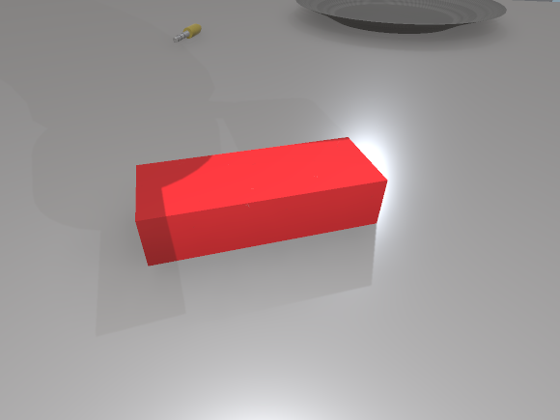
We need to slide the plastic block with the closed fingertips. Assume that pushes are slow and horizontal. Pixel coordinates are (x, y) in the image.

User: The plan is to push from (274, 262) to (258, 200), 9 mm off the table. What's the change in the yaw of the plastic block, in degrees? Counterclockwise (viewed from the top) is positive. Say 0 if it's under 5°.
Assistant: 0
